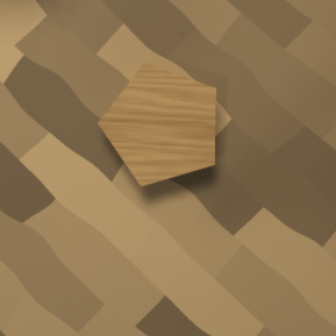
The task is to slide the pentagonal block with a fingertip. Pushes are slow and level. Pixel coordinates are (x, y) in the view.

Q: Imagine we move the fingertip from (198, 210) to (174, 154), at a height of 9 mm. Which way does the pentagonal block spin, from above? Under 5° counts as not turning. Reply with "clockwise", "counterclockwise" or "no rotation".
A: no rotation
